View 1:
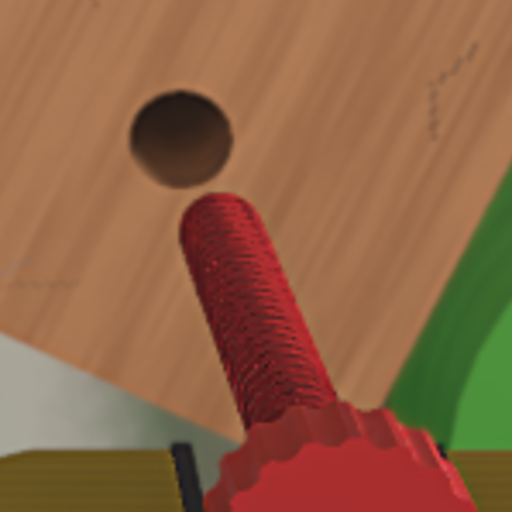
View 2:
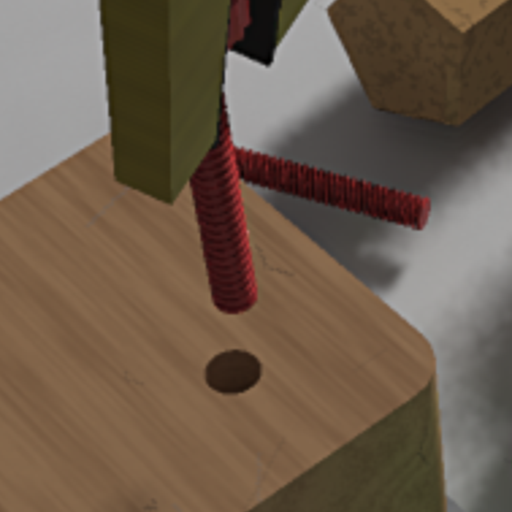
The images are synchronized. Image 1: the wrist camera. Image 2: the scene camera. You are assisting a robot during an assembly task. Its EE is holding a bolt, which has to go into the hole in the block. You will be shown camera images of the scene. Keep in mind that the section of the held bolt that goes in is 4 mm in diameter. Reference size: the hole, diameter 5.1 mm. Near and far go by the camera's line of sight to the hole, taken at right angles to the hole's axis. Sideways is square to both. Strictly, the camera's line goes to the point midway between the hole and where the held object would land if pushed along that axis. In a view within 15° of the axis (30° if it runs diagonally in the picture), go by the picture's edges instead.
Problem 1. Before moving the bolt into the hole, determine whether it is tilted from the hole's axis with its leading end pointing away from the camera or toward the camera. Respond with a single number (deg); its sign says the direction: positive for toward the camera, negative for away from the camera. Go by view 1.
0.0
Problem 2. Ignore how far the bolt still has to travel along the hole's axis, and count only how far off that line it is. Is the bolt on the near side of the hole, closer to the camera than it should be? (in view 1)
No
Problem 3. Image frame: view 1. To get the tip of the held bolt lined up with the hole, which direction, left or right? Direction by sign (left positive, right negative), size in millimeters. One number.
0.2
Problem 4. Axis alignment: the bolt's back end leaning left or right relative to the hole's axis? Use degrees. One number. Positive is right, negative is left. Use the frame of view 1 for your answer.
0.0
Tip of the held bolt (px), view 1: (219, 230)
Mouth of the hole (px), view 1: (180, 139)
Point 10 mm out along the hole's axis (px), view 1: (208, 211)
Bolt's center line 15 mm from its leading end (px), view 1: (270, 361)
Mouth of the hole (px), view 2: (232, 371)
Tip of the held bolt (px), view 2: (235, 298)
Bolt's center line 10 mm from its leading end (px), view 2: (220, 213)
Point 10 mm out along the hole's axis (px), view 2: (218, 293)
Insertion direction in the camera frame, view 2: [0.09, 0.55, 0.83]
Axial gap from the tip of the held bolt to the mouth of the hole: 9.2 mm
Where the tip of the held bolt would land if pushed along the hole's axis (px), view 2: (248, 370)
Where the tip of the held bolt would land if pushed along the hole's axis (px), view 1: (193, 162)
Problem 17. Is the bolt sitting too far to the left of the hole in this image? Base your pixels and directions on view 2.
No
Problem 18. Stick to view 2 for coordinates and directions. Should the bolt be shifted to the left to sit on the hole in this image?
Yes
